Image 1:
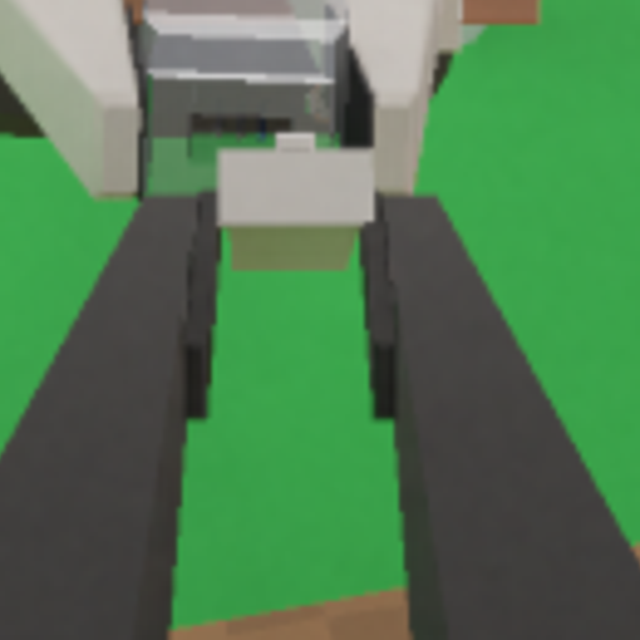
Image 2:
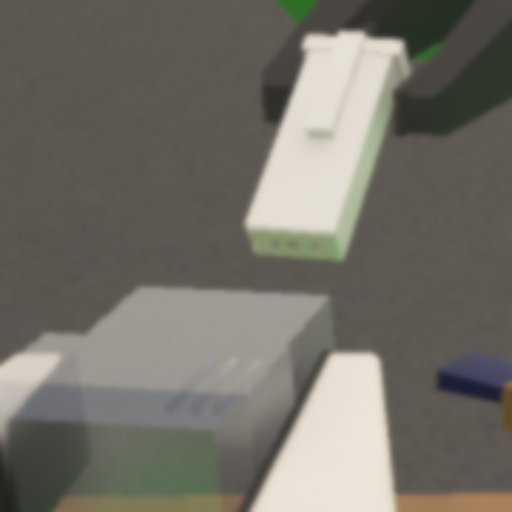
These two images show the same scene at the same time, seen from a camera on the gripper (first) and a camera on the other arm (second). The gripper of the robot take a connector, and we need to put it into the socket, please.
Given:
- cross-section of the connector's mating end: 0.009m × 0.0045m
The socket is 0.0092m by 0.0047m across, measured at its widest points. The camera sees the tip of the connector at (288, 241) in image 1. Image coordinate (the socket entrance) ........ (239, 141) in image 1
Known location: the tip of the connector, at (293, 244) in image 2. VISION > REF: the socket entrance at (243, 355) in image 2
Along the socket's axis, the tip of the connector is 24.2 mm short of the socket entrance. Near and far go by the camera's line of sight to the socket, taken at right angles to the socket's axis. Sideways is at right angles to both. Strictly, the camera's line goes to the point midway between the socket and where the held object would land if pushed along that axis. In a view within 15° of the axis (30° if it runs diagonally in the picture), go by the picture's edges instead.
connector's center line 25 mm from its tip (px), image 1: (295, 190)
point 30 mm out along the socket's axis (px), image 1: (230, 274)
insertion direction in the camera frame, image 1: [0.00, -0.18, 0.98]
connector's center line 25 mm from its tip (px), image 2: (355, 63)
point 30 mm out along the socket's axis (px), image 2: (356, 230)
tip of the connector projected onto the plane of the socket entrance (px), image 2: (193, 347)
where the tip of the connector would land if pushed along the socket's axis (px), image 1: (289, 137)
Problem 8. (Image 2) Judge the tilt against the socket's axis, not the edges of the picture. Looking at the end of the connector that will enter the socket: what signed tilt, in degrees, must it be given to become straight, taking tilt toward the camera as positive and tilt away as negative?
23°
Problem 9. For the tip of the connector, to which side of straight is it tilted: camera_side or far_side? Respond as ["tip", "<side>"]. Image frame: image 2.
["tip", "far_side"]
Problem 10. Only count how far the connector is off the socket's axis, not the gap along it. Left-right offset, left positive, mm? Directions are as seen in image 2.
4 mm
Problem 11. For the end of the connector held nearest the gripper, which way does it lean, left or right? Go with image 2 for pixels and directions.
left
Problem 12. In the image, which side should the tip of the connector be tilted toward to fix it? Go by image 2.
Left
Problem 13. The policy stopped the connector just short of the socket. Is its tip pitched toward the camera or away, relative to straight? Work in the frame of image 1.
Its tip is pitched away from the camera.
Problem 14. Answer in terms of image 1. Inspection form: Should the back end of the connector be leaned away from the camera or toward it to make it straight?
The back end should be leaned 30° away from the camera.
